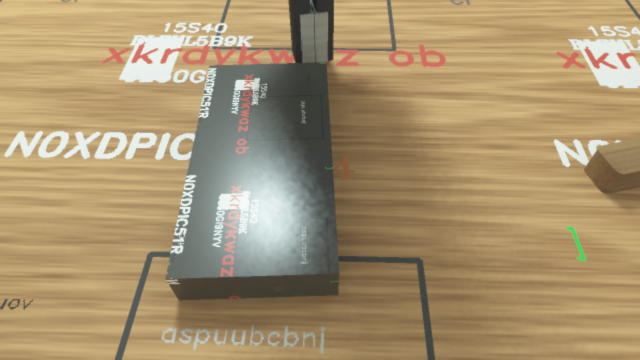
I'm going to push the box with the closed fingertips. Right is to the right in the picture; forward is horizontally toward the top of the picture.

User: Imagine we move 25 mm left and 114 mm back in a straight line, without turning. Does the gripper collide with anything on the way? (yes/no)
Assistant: yes
